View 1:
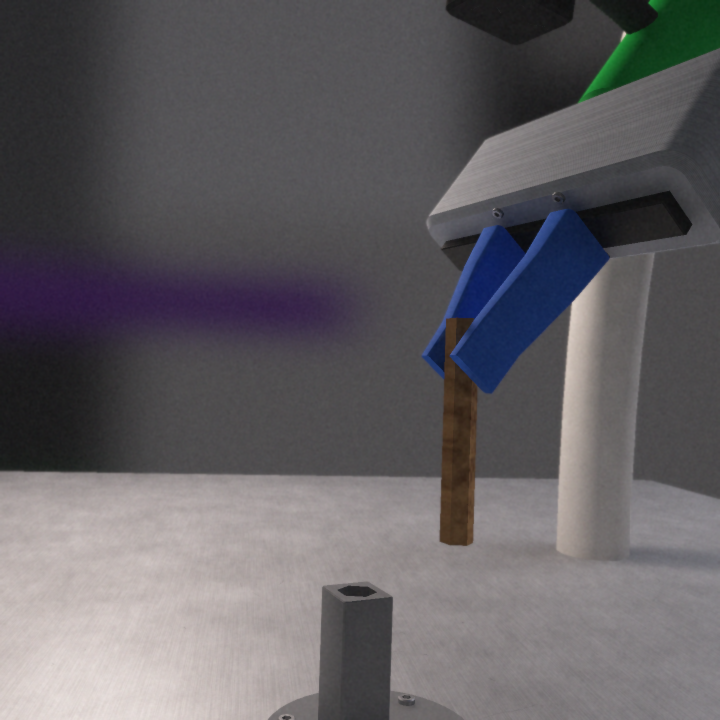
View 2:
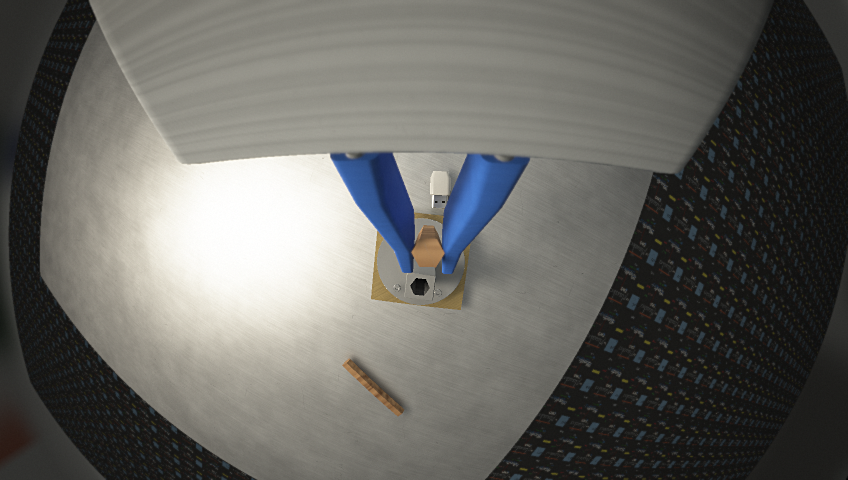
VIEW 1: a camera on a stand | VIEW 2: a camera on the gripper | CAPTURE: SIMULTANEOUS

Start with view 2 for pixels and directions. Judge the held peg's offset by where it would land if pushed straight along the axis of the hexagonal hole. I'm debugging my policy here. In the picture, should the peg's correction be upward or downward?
Downward
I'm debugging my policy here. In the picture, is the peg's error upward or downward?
Upward
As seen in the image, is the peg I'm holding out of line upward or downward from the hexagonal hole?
upward
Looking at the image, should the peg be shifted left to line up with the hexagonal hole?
Yes
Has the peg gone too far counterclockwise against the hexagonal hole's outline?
Yes
